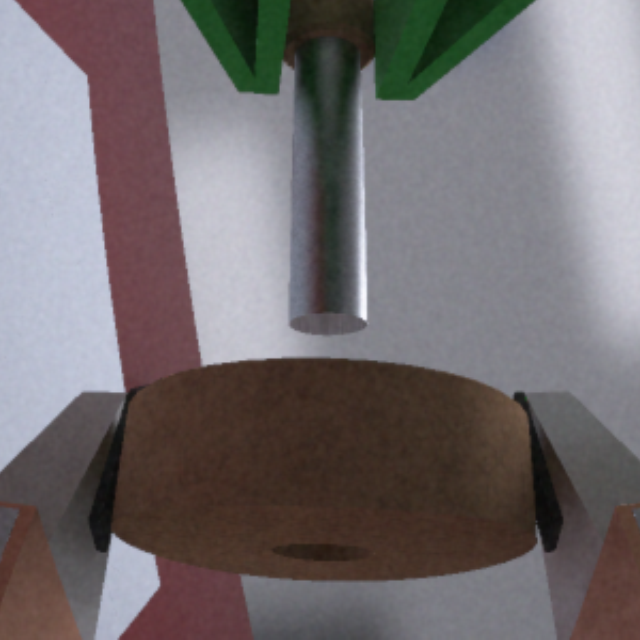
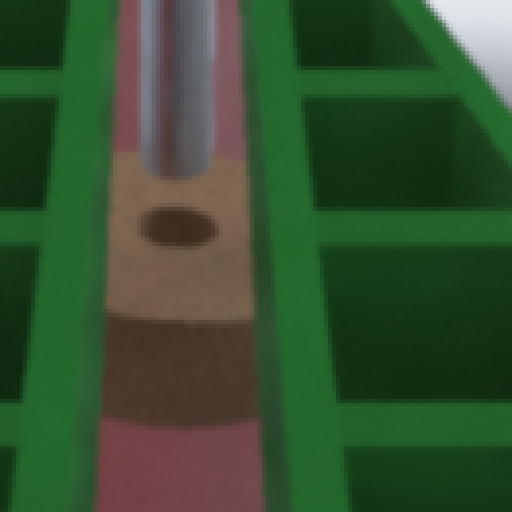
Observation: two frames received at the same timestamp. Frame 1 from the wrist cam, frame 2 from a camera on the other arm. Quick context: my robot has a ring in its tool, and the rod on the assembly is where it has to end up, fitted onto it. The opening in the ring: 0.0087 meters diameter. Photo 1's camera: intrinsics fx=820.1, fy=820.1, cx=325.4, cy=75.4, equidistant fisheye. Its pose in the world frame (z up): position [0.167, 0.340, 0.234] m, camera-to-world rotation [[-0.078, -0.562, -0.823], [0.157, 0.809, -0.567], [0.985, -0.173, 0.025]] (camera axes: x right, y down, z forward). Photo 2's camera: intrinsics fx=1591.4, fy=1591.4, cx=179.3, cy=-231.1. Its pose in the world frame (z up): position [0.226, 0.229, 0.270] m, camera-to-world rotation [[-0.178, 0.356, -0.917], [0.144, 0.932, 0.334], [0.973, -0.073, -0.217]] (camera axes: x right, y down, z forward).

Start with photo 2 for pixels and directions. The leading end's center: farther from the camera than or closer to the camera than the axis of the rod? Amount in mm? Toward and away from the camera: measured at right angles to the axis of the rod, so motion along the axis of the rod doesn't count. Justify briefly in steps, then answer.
Photo 2: leading end at [176, 227], rod at [176, 159]
Photo 1: leading end at [327, 434], rod at [328, 324]
Let g be the gap along the axis, d the offset away from photo 2's camera, and s the offset to the right in photo 2
s ≈ 0.1 mm
In photo 2 it looks 6.8 mm out along the axis: 0.82 g - 0.57 d = 6.8
In photo 1 it looks 10.0 mm out along the axis: 0.96 g + 0.29 d + 0.03 s = 10.0
Solving: g = 9.8 mm, d = 2.1 mm
Final answer: farther, 2.1 mm

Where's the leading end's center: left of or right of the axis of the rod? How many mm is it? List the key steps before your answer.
Leading end at [176, 227], rod at [176, 159]
Gap along the axis ≈ 9.8 mm
Pushed straight on, it lands at [177, 146]
Its miss has a component of 1.4 px right
Scale that way ≈ 10.01 px/mm
Offset = 1.4 / 10.01 = 0.1 mm
Final answer: right, 0.1 mm

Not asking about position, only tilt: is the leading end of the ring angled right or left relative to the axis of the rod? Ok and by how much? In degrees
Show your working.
Leading end at [176, 227]
10 mm back along its center line: [170, 314]
If it were straight, that would be at [175, 305]
The difference has a component of 4.7 px left
At about 9.56 px/mm, that's 4.7 / 9.56 = 0.5 mm
Its back end leans asin(0.5 / 10) = 3° that way, so its leading end points right
Final answer: right, 3°

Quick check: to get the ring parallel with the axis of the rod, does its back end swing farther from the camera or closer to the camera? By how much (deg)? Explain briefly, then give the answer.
Leading end at [176, 227]
10 mm back along its center line: [170, 314]
If it were straight, that would be at [175, 305]
The difference has a component of 10.0 px closer to the camera
At about 6.51 px/mm, that's 10.0 / 6.51 = 1.5 mm
Its back end leans asin(1.5 / 10) = 9° that way, so its leading end points farther from the camera
Final answer: farther, 9°
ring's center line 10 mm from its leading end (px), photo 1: [323, 541]
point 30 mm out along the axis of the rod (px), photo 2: [173, 397]
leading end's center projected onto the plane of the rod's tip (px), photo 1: [327, 331]
